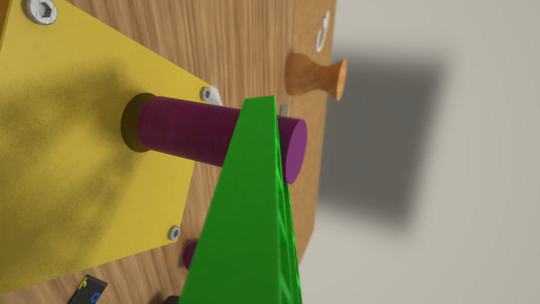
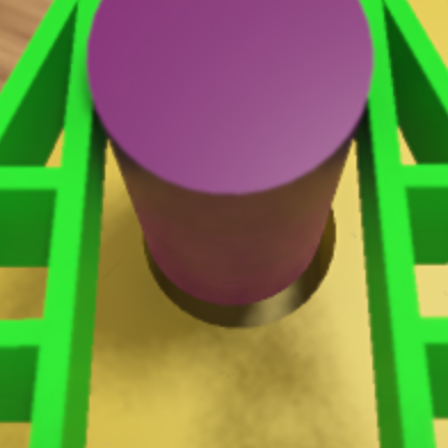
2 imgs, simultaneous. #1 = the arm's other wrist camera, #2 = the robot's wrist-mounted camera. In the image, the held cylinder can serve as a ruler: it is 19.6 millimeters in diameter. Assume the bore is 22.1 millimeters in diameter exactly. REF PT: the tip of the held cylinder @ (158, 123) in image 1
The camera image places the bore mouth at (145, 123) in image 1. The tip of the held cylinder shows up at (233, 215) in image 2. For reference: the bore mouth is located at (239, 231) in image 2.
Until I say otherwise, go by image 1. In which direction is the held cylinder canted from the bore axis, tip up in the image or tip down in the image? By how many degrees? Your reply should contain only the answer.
0°
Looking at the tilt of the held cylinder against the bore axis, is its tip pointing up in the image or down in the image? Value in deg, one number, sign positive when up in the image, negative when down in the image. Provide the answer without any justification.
0
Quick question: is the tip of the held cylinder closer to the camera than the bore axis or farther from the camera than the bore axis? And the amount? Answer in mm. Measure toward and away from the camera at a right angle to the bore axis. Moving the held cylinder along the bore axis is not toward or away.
0.3 mm closer
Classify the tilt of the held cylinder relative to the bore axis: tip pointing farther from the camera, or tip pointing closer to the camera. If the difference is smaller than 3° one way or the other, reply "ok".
ok
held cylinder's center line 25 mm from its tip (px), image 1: (219, 136)
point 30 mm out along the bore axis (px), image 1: (215, 138)
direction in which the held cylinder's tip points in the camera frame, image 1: [-0.92, -0.19, 0.34]
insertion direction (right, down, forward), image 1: [-0.92, -0.20, 0.34]
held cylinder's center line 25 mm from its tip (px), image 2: (232, 156)
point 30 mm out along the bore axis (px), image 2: (240, 165)
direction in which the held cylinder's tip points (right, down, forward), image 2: [0.00, 0.28, 0.96]
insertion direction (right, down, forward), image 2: [-0.01, 0.28, 0.96]
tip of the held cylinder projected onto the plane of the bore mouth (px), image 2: (233, 227)
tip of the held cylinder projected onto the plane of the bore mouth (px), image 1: (145, 120)
